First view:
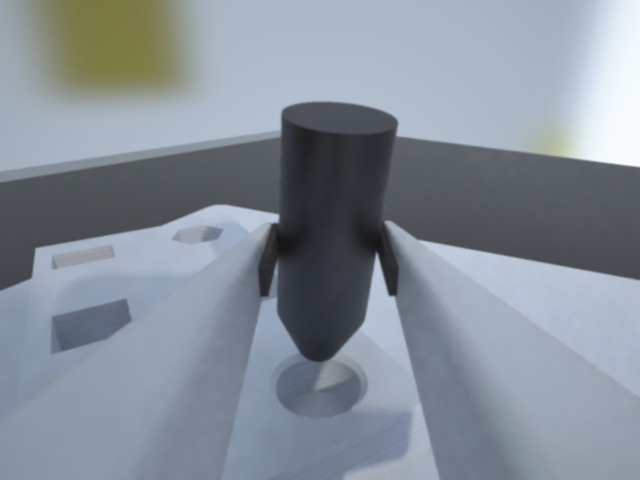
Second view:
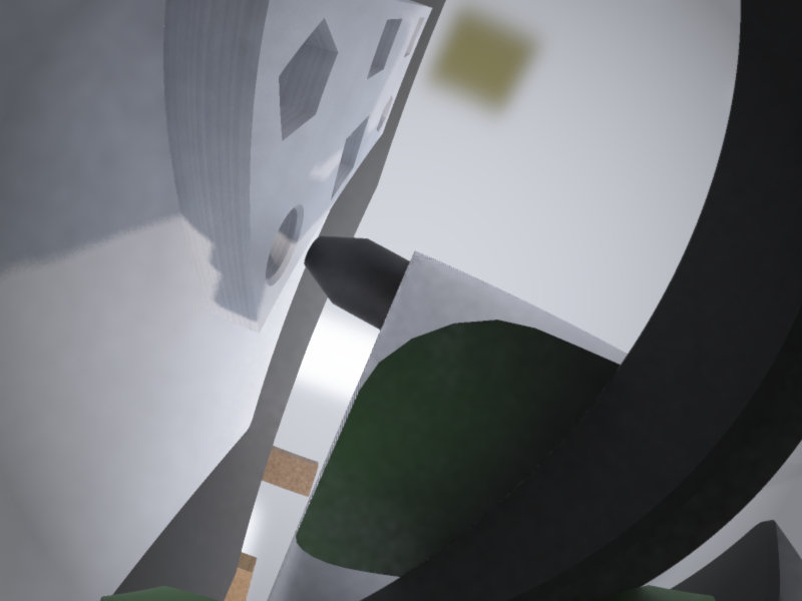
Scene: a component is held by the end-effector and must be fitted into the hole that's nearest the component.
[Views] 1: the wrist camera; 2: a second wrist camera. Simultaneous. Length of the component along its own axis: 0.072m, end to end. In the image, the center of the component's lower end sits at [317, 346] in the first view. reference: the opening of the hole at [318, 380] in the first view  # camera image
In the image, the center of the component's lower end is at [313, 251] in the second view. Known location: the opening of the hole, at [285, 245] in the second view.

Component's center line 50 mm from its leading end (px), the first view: [331, 204]
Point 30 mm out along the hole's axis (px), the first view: [317, 297]
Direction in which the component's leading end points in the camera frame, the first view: [-0.07, 0.85, 0.52]
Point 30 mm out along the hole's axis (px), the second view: [363, 275]
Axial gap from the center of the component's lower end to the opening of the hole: 9.5 mm
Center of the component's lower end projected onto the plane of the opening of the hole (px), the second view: [290, 242]
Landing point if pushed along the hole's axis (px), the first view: [318, 370]

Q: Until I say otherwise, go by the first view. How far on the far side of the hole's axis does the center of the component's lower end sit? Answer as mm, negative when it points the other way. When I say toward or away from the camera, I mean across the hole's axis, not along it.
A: +4.5

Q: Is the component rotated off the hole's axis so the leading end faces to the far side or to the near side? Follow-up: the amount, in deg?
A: Far side, 8 deg

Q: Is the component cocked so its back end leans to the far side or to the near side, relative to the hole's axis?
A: Near side

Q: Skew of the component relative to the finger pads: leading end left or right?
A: Left
